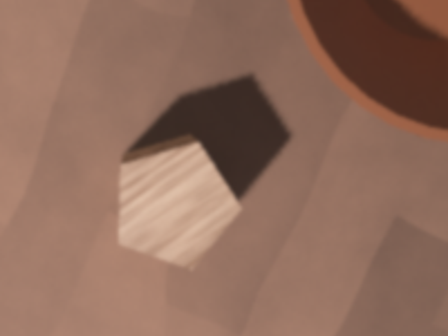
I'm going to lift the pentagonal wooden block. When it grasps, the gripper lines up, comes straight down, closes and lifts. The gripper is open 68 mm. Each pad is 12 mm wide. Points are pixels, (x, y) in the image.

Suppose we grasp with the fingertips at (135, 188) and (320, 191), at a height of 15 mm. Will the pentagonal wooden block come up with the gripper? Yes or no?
No
